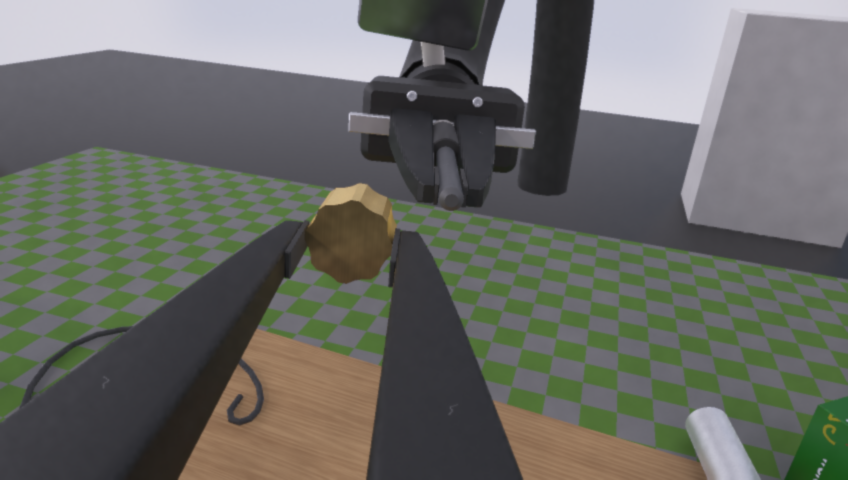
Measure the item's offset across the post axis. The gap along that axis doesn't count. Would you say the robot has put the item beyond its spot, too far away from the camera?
Yes

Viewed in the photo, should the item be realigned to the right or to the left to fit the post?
Right

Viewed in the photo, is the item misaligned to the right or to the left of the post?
Left

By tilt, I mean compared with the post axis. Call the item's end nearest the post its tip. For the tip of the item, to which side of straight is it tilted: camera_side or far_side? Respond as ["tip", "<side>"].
["tip", "far_side"]

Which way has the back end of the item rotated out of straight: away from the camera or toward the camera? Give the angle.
Toward the camera, 2°

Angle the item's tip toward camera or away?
toward
